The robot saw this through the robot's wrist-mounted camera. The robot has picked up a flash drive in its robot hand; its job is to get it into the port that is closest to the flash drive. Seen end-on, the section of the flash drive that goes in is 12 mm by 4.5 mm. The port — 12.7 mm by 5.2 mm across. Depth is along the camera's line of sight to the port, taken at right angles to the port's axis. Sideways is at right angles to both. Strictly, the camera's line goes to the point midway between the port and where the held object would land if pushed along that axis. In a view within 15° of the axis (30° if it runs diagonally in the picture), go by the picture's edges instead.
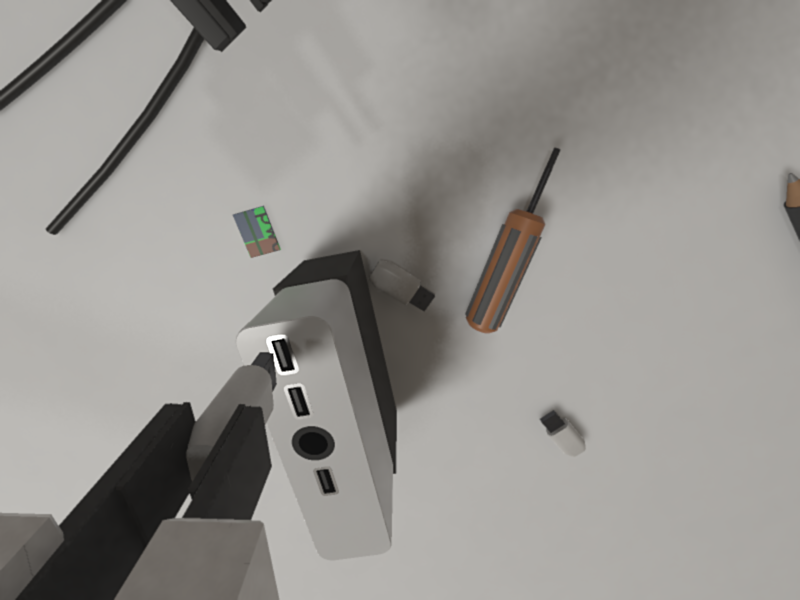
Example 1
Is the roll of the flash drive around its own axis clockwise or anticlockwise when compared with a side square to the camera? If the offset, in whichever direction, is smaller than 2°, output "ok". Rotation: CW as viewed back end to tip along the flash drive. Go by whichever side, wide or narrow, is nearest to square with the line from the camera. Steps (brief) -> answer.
Across its tip, its midline runs from (261, 368) to (275, 368)
Square to the camera, that would run from (262, 365) to (274, 371)
So it's rolled about 31° anticlockwise
Answer: anticlockwise
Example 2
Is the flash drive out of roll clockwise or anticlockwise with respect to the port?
clockwise
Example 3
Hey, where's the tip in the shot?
(268, 368)
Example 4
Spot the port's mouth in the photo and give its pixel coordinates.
(283, 355)
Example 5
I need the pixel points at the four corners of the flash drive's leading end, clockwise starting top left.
(259, 351), (274, 351), (277, 384), (263, 384)
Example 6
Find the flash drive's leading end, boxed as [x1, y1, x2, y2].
[259, 351, 277, 384]
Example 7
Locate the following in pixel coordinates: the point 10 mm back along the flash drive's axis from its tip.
(257, 386)
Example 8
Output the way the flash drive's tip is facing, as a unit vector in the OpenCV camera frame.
[-0.03, -0.35, 0.94]
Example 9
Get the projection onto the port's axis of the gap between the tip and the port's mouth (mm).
8.5
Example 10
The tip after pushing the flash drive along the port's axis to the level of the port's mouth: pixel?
(277, 355)
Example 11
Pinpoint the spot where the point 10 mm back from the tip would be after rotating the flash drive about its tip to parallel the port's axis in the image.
(256, 386)
